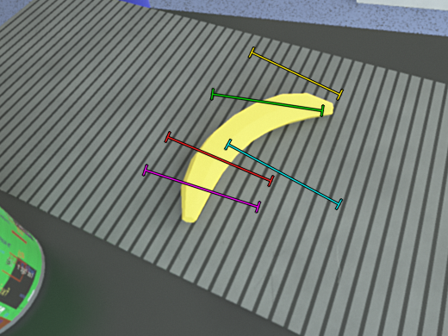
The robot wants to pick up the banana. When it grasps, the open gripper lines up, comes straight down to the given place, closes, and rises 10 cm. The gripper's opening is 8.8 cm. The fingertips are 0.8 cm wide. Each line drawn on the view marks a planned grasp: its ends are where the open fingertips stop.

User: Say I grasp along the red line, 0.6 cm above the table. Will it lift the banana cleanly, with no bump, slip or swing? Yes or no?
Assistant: Yes
